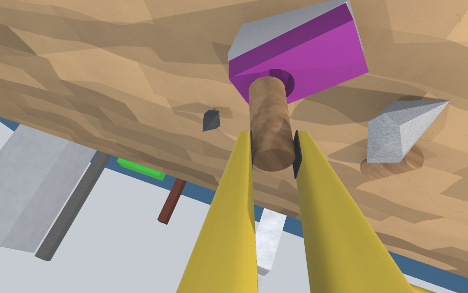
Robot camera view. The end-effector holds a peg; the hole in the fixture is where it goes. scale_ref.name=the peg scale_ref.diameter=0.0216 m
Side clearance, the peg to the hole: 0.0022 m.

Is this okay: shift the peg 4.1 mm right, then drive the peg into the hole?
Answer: Yes. It's already straight, so go ahead.
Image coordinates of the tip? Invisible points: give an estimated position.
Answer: (266, 89)
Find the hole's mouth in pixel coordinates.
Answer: (273, 86)
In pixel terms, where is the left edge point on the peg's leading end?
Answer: (250, 91)
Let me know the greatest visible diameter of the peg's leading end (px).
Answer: 33 px
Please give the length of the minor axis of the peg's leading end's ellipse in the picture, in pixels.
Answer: 24 px
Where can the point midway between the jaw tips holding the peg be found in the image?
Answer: (272, 140)
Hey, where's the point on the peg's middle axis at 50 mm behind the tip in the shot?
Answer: (273, 157)
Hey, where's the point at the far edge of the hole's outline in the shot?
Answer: (274, 101)
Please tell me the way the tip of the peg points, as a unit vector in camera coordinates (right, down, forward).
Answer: [0.00, -0.79, 0.61]
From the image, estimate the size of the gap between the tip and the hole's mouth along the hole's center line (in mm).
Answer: 3.3 mm
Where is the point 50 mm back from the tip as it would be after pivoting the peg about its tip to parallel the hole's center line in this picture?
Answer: (273, 157)
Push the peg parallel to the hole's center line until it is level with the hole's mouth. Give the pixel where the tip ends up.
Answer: (266, 85)
